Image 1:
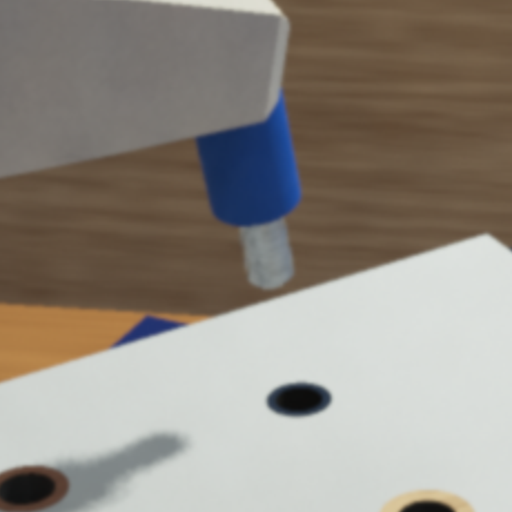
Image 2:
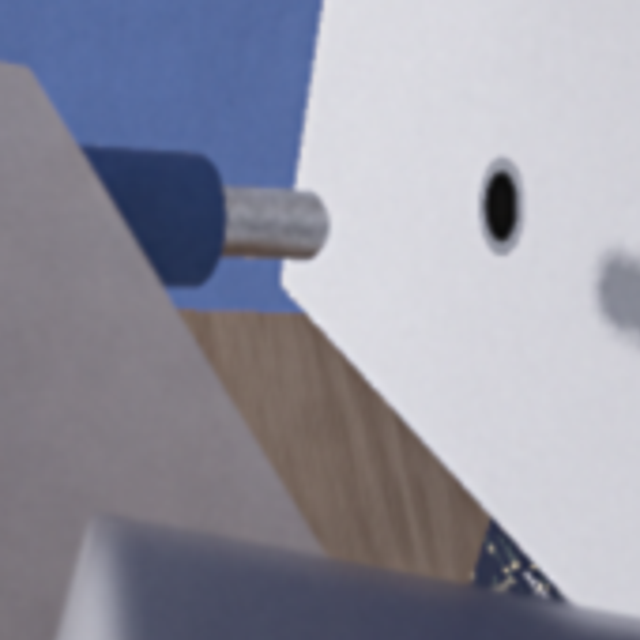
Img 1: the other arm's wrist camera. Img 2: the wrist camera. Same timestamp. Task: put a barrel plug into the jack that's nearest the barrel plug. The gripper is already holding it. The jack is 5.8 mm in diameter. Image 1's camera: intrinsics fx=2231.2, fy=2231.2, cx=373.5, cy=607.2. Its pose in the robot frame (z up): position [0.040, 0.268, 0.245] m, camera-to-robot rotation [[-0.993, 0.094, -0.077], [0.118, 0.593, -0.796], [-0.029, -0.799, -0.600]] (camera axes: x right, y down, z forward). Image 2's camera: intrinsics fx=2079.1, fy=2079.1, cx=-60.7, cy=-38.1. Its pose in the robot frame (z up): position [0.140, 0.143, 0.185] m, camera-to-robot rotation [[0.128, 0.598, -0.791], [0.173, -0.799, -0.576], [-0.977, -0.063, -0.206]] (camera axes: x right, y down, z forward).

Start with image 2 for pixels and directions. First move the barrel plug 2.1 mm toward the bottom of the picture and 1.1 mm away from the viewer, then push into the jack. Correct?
Not yet. That move goes the wrong way. Swing the barrel plug's back end 10° away from the viewer, pivoting on its leading end. Move the barrel plug 2.1 mm toward the top of the picture and 1.1 mm away from the viewer. Then push it straight in.
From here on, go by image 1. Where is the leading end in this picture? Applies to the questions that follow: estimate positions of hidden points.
(272, 278)
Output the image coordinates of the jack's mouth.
(299, 399)
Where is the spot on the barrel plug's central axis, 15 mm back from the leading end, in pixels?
(249, 169)
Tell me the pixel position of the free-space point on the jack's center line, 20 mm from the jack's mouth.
(290, 250)
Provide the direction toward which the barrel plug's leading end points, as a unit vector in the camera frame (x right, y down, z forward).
[0.13, 0.70, 0.70]
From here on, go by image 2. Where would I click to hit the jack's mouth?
(501, 206)
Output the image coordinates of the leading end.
(317, 226)
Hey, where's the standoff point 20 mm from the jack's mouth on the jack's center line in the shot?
(265, 196)
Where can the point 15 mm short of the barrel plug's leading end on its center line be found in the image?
(145, 217)
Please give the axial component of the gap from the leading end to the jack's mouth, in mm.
16.1 mm
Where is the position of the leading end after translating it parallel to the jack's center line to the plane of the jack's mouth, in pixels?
(508, 233)
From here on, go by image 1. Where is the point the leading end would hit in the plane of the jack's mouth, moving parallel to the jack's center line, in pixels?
(279, 397)
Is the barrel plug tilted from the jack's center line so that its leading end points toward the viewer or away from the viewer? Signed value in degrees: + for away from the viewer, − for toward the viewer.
8
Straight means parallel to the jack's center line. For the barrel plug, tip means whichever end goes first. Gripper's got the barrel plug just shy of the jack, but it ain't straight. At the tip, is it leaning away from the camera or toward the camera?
Away
